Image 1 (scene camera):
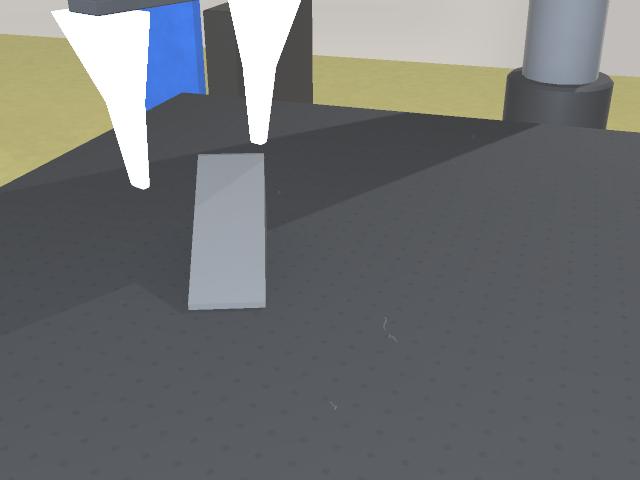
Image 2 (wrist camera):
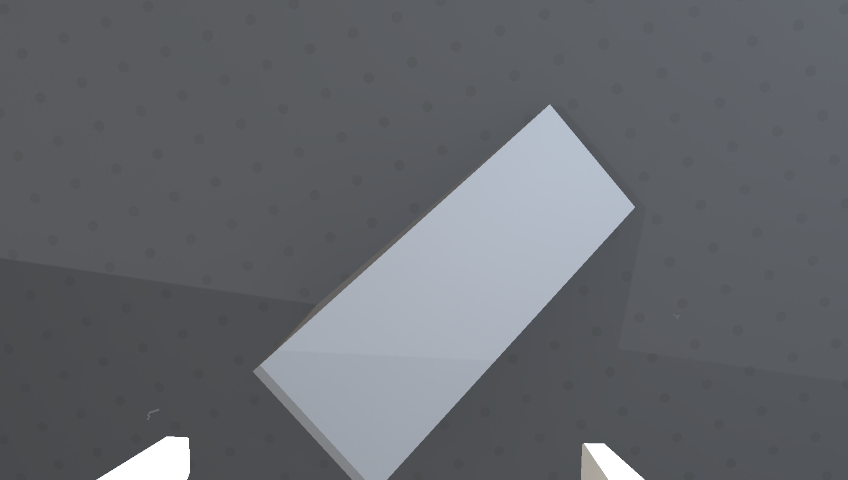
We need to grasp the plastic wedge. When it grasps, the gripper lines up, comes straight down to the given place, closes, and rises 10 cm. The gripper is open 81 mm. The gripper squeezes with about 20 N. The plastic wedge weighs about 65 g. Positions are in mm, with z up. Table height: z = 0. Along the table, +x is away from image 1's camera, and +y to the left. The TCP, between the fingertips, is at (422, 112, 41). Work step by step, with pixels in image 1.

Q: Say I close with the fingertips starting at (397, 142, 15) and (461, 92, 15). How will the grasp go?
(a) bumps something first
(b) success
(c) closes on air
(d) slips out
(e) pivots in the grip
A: Open fingertips: (141, 228) and (249, 181)
Their height above the table: 15 mm
Way in: clear.
The fingers overlap it by 29 mm from their tips.
They meet a corner or a slope.
That's too steep for friction to hold.
Answer: d
